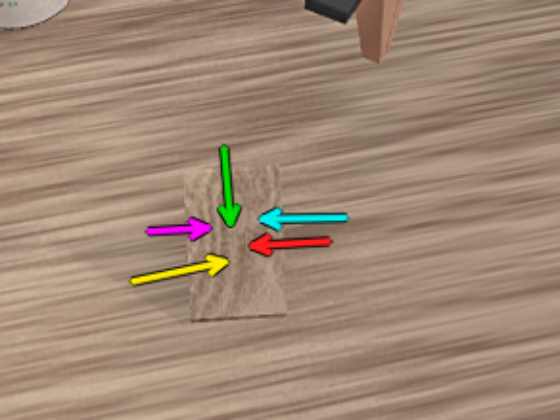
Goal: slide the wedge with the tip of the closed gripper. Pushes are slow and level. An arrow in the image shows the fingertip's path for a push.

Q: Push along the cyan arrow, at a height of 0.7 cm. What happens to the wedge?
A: It slides, and turns counterclockwise by about 15° (seen from above).

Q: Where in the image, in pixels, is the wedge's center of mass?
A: (233, 238)

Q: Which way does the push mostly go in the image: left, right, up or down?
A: left

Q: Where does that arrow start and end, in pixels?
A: From (344, 217) to (263, 219)
